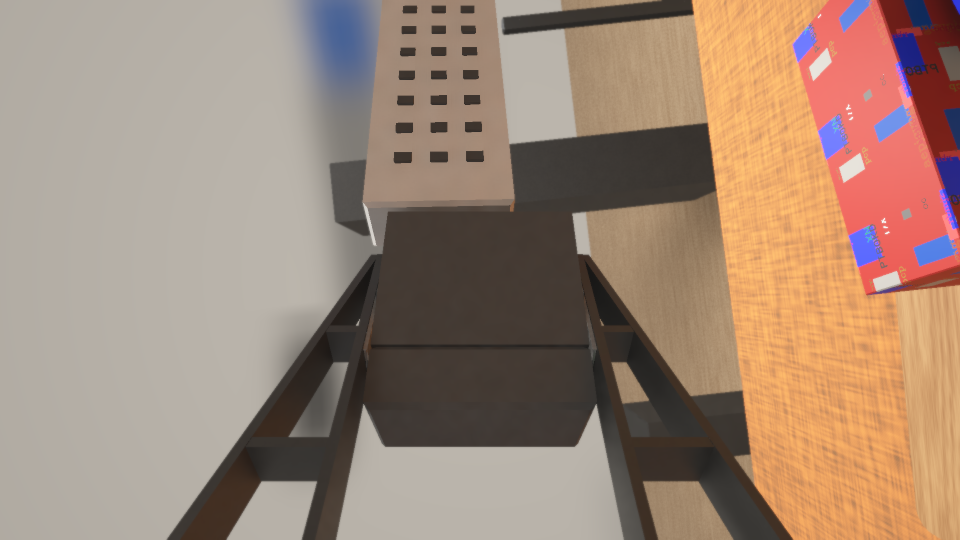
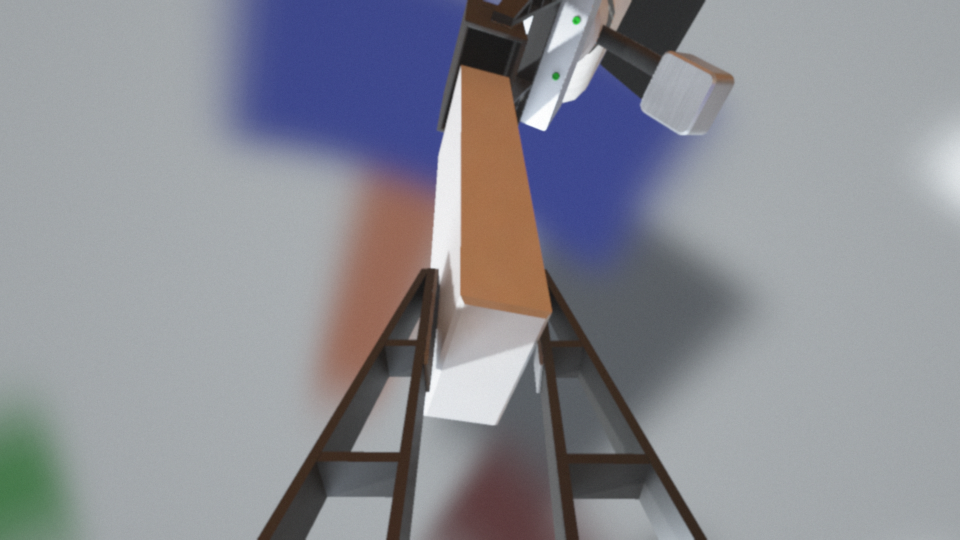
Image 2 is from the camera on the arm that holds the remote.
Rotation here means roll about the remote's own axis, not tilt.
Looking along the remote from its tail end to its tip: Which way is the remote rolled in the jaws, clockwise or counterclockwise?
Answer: clockwise
